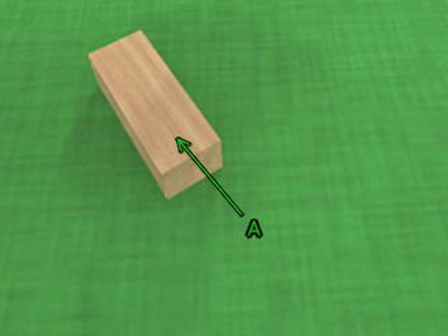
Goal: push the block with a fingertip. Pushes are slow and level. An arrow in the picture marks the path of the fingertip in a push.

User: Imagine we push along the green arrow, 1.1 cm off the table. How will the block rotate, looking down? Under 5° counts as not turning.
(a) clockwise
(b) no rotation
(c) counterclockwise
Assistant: b
